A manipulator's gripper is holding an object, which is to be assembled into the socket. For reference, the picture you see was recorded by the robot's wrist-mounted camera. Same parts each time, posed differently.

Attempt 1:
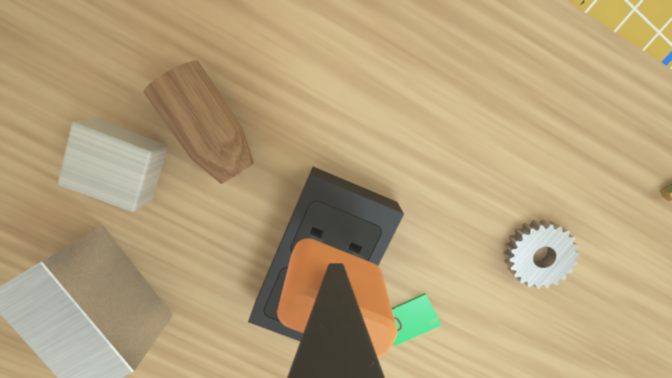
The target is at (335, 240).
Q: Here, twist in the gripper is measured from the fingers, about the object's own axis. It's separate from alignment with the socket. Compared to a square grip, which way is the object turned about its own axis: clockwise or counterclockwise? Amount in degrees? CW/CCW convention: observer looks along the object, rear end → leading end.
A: Clockwise, 23 degrees
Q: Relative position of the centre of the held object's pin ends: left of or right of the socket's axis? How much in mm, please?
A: 0.0 mm
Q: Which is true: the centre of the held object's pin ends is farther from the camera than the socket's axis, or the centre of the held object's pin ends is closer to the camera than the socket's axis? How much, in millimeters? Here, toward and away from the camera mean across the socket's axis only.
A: Farther, 0.1 mm
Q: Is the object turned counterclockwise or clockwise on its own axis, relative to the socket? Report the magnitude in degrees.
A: 0 degrees
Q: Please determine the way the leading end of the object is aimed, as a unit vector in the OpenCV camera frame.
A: [-0.01, -0.25, 0.97]

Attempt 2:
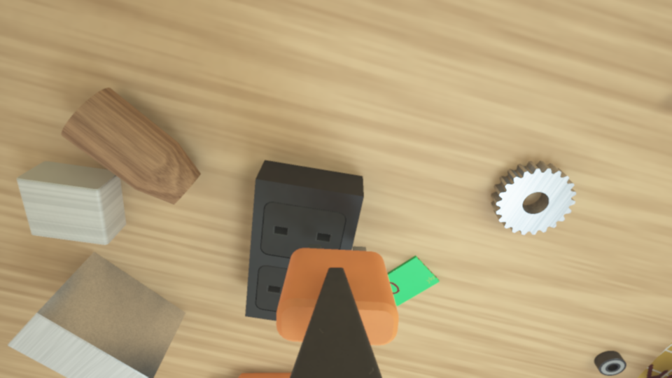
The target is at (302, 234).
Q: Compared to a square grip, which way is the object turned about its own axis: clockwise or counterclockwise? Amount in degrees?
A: Clockwise, 3 degrees
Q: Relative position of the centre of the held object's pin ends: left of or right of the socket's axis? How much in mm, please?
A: Right, 18.2 mm
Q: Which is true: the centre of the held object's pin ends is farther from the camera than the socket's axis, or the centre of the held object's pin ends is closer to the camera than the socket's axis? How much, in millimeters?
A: Farther, 1.1 mm
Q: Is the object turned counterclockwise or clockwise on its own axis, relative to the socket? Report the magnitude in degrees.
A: Counterclockwise, 7 degrees
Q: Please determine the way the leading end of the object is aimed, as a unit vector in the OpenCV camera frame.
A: [0.00, -0.25, 0.97]

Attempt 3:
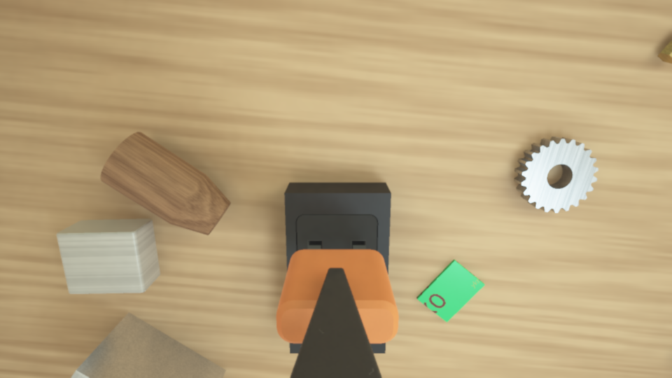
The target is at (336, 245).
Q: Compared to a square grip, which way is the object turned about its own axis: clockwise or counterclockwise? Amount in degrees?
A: 0 degrees
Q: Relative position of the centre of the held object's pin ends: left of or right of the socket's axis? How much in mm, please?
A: 0.0 mm
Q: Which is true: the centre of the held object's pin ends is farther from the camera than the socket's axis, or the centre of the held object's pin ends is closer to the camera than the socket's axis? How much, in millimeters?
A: 0.0 mm
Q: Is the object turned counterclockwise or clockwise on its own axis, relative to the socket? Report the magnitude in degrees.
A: 0 degrees
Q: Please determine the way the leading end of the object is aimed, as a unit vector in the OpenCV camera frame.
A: [0.00, -0.25, 0.97]

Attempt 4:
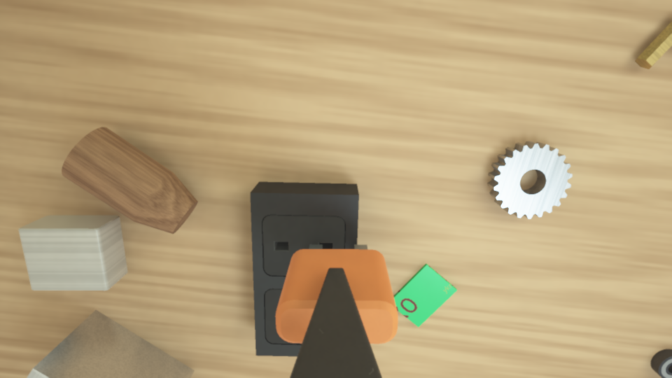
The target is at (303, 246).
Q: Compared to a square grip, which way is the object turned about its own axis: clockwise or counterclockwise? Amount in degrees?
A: 0 degrees
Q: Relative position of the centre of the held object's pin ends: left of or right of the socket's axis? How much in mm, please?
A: Right, 17.2 mm
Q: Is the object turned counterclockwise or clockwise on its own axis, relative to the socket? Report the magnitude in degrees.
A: Counterclockwise, 1 degree
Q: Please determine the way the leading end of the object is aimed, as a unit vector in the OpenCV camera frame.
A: [0.01, -0.26, 0.97]

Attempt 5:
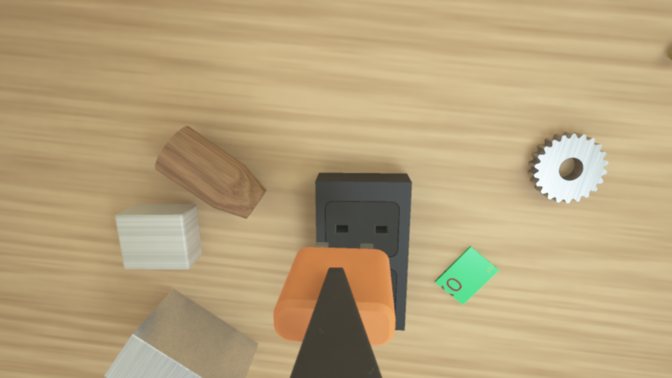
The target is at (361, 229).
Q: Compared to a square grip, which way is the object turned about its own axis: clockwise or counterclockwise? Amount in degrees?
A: 0 degrees
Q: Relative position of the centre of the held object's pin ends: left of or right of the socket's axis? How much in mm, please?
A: Left, 8.9 mm
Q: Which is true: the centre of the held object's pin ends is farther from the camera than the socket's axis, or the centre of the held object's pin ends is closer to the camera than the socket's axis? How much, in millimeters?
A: Closer, 0.9 mm
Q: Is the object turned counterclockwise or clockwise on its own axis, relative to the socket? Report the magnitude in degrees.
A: 0 degrees
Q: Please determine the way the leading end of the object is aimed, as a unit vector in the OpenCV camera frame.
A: [0.08, -0.28, 0.96]

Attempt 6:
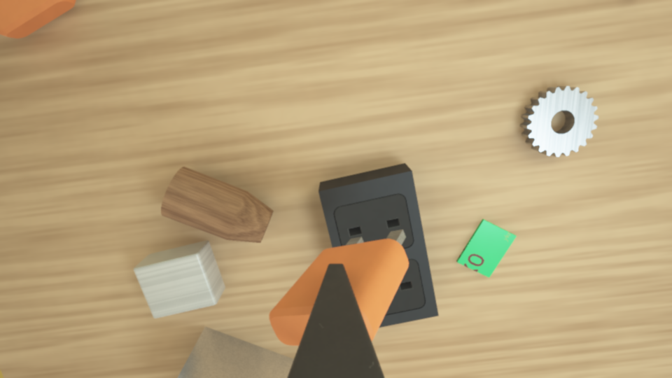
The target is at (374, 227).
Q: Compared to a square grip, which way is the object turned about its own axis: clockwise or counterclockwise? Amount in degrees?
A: Counterclockwise, 20 degrees
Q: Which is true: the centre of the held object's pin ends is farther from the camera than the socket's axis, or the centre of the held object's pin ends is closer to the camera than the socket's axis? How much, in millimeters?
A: Closer, 7.3 mm
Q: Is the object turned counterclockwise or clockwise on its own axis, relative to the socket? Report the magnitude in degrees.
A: Counterclockwise, 9 degrees
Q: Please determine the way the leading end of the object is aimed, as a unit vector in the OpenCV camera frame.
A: [0.42, -0.39, 0.82]

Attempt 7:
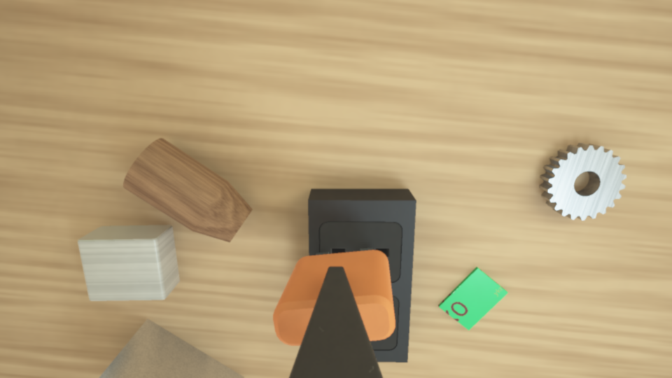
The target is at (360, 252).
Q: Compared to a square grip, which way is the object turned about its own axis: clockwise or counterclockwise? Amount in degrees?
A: Counterclockwise, 8 degrees
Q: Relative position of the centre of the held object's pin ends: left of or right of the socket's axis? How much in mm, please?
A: Left, 7.7 mm
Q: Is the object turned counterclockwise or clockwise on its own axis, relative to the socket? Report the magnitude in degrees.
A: Counterclockwise, 8 degrees
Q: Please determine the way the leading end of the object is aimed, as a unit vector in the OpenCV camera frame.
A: [0.09, -0.20, 0.98]

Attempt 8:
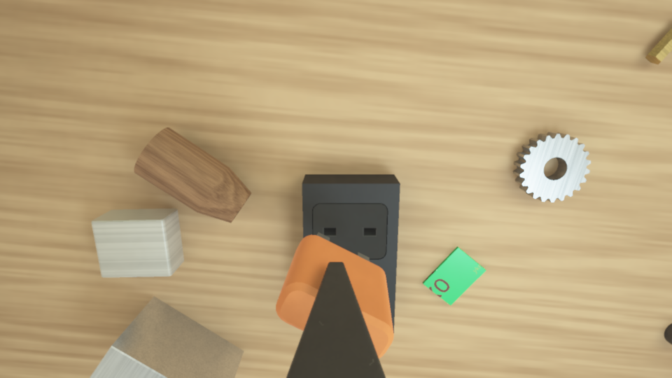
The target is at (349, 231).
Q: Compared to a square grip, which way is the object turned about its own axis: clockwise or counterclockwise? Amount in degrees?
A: Clockwise, 27 degrees
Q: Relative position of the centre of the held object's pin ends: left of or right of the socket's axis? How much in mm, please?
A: Left, 4.6 mm
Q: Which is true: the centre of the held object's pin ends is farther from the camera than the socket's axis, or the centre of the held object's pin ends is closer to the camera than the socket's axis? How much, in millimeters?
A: Closer, 0.3 mm
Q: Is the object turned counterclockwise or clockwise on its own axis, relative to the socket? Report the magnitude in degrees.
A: Clockwise, 27 degrees
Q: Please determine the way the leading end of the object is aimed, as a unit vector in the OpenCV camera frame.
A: [0.06, -0.26, 0.96]
